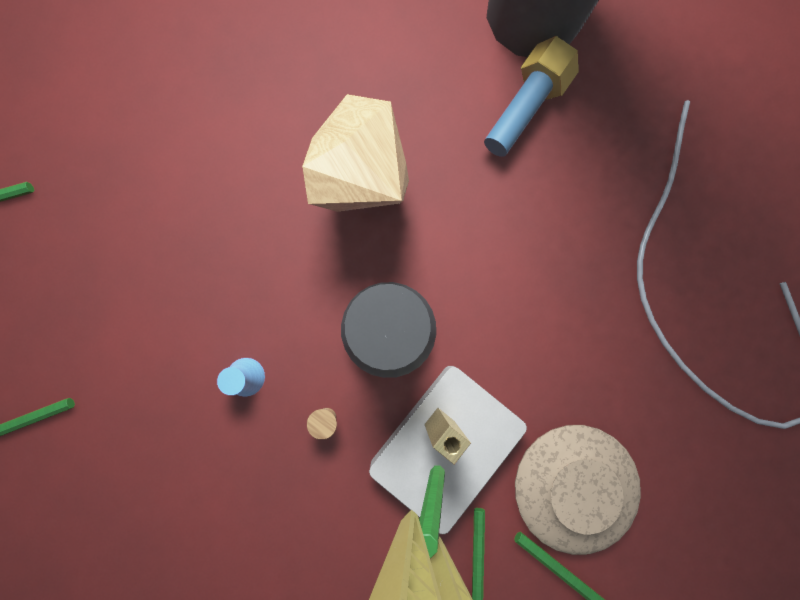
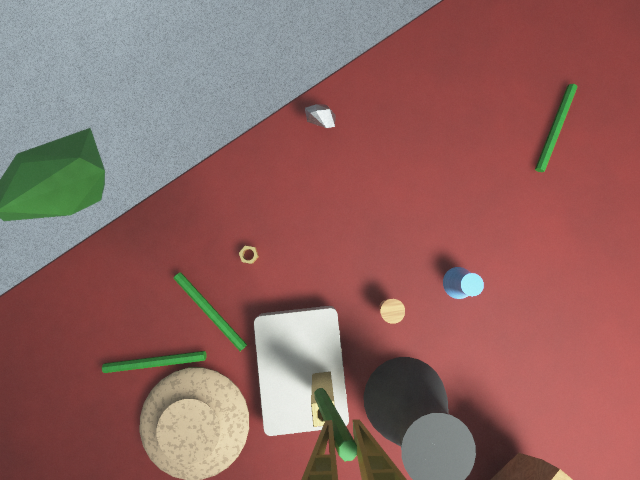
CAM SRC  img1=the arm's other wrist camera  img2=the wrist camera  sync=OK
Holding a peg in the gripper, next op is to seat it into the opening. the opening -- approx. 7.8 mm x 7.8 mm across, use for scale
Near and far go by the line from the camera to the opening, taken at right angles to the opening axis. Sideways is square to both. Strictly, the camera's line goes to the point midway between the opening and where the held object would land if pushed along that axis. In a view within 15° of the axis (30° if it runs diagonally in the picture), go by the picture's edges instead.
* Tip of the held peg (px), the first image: (437, 472)
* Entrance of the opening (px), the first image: (452, 445)
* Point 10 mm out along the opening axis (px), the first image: (455, 450)
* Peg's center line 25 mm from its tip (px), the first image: (434, 490)
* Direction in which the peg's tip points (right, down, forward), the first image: [0.13, 0.09, 0.99]
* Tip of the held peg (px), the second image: (320, 394)
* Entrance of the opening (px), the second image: (323, 413)
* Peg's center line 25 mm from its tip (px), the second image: (326, 407)
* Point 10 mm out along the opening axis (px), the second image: (324, 421)
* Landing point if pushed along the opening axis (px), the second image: (320, 390)
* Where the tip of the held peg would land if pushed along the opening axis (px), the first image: (436, 468)

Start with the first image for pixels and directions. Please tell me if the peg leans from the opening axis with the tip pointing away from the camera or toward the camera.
Away

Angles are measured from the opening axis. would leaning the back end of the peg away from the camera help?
yes

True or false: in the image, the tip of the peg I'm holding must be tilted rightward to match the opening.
False

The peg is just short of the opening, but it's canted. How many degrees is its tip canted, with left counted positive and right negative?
-7.4°

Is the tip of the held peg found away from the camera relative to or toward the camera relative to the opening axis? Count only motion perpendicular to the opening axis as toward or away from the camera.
Away

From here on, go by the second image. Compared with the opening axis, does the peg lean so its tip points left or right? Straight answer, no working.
Left

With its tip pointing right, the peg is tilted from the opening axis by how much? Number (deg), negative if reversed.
-7.2
